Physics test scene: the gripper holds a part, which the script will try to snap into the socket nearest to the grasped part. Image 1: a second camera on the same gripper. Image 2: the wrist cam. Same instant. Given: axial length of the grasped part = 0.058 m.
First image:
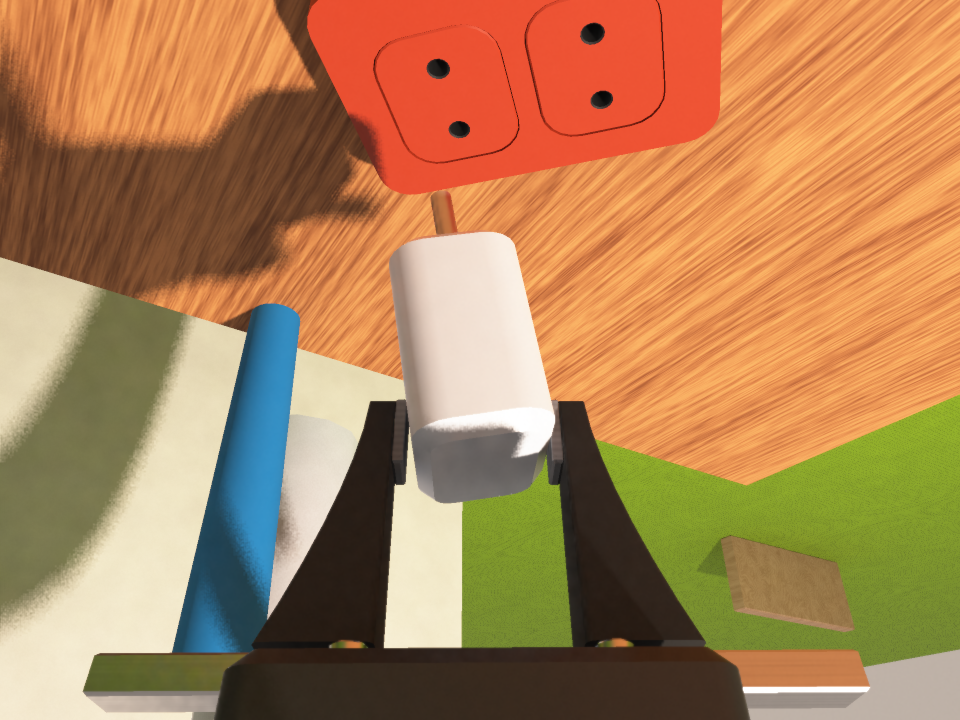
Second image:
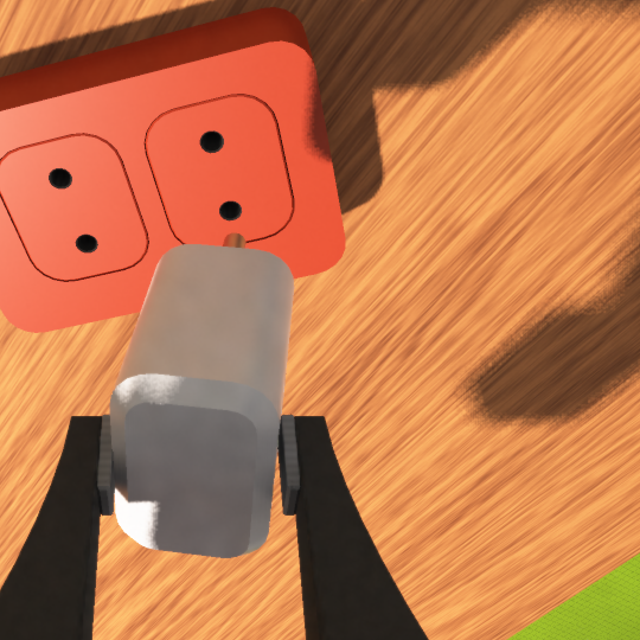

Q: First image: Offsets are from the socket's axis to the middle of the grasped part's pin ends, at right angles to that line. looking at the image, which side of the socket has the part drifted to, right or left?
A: left
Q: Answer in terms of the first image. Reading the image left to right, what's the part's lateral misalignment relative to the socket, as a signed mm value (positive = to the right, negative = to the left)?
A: -1.1 mm
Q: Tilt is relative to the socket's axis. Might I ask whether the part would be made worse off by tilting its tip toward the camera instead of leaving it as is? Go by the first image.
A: Yes
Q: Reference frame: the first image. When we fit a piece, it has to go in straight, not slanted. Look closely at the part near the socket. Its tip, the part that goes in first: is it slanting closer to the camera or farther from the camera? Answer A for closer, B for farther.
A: A
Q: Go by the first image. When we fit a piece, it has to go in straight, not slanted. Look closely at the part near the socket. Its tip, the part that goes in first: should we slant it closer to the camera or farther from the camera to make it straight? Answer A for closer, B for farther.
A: B
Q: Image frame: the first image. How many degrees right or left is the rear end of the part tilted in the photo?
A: 9° right.
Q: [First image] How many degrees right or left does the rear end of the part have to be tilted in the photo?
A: 9° left.
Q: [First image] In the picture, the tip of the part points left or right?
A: left
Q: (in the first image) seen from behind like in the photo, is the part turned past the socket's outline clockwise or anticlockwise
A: clockwise
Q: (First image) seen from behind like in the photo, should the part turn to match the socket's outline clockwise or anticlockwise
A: anticlockwise
